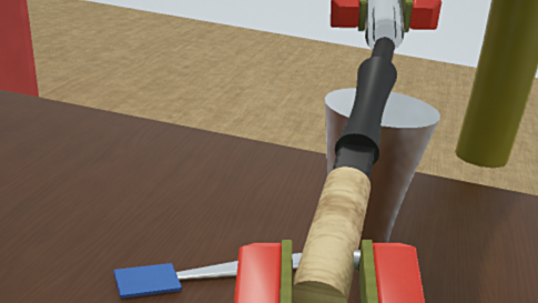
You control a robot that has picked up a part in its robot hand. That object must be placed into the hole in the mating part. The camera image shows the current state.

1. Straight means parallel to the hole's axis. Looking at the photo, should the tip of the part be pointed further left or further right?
It should be pointed further left.

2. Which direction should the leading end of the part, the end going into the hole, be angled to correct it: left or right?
left

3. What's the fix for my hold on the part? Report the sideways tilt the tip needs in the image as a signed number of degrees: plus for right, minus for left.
-9°
